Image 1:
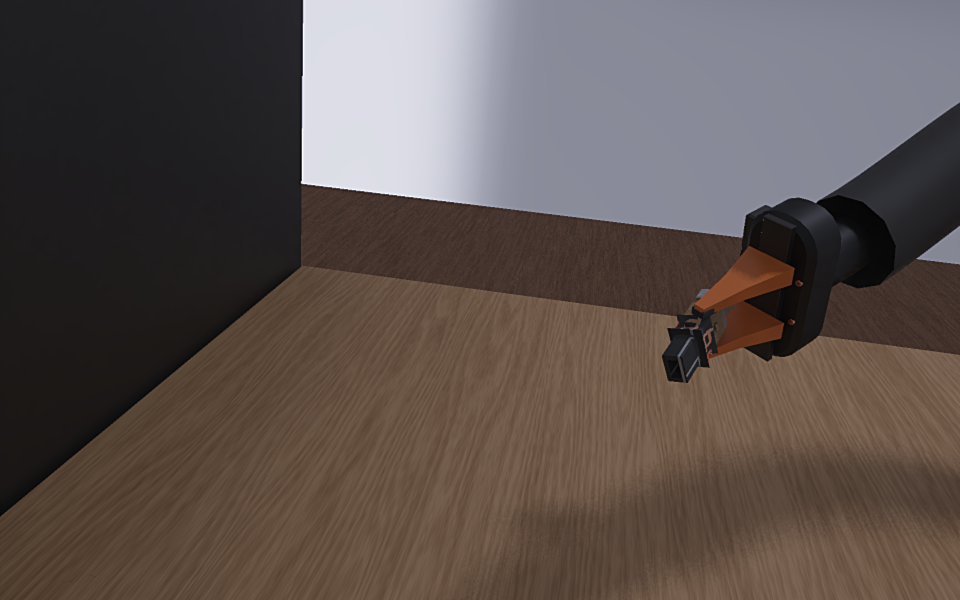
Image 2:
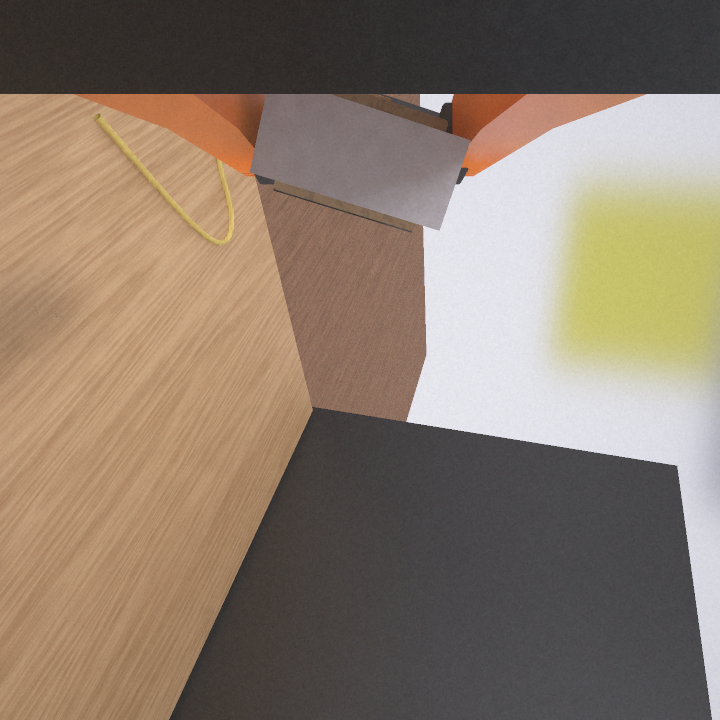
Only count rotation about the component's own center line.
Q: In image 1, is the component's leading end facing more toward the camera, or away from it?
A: toward
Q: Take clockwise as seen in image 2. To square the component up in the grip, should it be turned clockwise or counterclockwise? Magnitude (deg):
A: 17° counterclockwise
